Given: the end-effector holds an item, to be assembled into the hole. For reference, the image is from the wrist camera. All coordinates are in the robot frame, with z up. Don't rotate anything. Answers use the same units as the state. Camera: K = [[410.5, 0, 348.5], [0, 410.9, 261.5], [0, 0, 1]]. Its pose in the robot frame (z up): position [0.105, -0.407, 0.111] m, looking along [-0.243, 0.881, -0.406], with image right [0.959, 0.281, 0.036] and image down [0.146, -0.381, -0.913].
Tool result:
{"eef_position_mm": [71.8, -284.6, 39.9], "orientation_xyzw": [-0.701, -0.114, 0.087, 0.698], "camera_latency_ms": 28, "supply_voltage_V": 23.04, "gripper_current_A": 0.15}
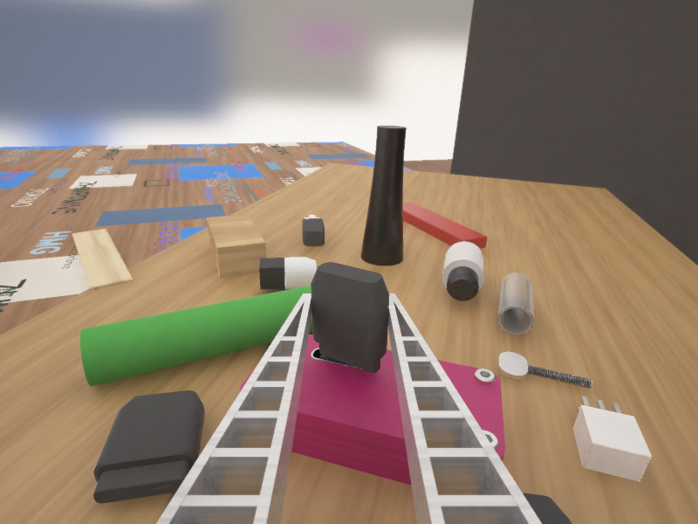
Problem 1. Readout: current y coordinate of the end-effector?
-284.6 mm
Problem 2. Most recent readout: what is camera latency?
28 ms
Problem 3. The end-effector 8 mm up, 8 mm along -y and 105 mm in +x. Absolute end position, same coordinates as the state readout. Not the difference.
[176.8, -292.6, 47.9]
